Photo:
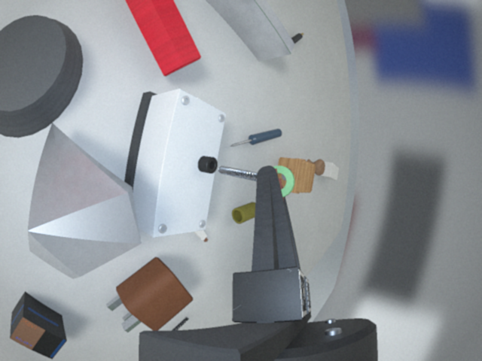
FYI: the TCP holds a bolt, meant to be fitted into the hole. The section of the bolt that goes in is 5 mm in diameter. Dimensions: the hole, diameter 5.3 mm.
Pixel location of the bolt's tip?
(220, 169)

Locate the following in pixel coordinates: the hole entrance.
(212, 165)

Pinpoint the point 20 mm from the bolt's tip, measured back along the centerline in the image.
(250, 175)

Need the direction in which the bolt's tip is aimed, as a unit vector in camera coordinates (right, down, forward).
[-0.85, -0.19, 0.49]

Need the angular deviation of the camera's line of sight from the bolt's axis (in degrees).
54

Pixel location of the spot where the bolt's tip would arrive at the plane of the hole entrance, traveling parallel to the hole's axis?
(207, 167)

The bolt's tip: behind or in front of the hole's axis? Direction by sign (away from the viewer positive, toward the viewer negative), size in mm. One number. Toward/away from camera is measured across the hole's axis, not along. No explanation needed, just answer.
-4
